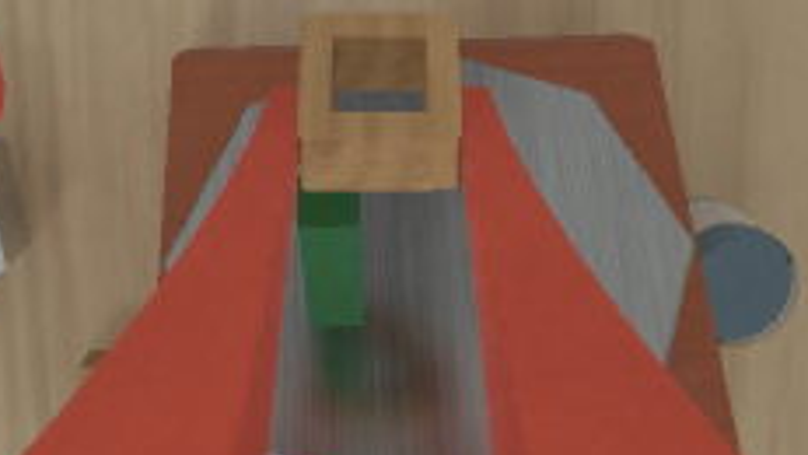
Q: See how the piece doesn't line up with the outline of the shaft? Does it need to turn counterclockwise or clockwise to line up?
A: counterclockwise
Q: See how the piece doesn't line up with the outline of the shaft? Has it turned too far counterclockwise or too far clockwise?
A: clockwise
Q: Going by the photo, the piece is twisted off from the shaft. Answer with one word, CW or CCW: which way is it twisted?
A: CW
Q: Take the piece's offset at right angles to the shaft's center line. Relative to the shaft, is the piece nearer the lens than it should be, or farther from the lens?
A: Farther
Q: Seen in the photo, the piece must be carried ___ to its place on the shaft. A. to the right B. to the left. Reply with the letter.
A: B
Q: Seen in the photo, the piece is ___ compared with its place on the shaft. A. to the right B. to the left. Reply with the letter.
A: A
